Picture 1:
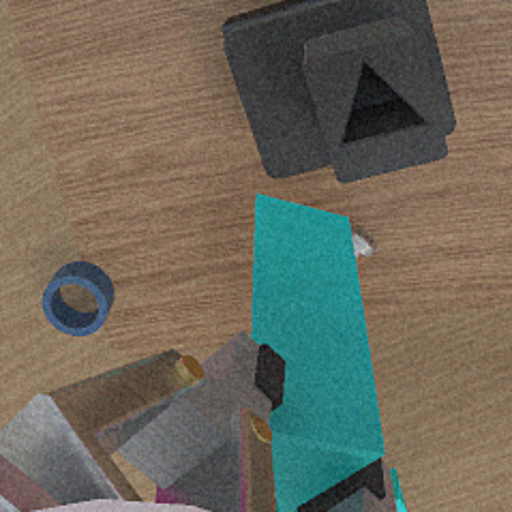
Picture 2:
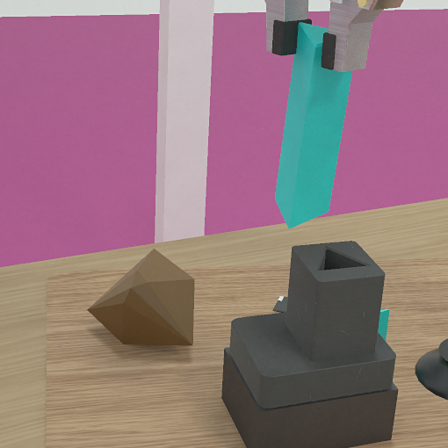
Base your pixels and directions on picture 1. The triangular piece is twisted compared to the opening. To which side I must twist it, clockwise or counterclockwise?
Clockwise
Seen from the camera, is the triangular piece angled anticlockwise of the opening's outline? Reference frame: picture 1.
Yes
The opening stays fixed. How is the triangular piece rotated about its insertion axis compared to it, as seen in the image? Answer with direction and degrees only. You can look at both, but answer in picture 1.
counterclockwise 26 degrees
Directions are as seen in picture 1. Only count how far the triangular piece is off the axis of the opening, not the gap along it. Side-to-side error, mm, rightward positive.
-28.6 mm
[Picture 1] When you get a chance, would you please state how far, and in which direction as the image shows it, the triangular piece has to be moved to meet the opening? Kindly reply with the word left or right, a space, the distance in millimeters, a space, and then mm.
right 28.6 mm
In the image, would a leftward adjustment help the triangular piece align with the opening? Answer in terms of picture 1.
No
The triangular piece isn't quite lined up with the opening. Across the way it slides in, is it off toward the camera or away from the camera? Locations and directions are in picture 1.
away
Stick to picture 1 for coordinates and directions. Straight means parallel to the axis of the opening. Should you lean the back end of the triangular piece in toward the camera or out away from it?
toward
